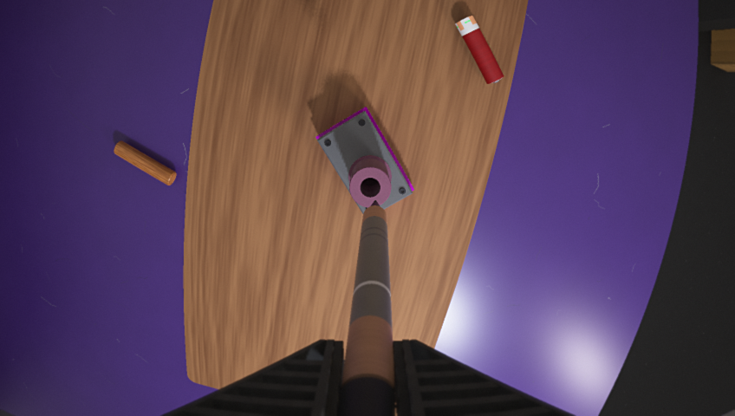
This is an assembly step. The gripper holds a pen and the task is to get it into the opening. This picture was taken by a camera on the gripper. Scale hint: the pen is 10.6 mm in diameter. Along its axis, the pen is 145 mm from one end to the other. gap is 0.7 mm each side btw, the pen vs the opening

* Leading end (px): (375, 201)
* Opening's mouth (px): (370, 187)
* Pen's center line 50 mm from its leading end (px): (374, 238)
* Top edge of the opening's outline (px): (370, 177)
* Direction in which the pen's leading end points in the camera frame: [0.03, -0.32, 0.95]
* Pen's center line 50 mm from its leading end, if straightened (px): (377, 236)
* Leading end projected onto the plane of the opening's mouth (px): (374, 184)
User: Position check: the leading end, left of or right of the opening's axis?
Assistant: Right
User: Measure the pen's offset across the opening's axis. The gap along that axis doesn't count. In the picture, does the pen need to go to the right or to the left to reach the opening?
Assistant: It needs to go to the left.
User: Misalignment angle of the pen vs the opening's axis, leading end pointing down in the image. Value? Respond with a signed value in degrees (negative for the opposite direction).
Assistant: -1.2
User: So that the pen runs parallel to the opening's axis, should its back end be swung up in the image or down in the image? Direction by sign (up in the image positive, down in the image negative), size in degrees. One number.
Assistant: 1.2
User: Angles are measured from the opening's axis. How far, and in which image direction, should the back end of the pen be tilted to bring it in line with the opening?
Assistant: 1.6° to the right
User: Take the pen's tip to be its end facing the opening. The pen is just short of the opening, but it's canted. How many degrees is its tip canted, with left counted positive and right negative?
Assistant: -1.6°
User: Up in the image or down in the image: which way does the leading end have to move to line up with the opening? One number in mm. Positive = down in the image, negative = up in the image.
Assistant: 1.8
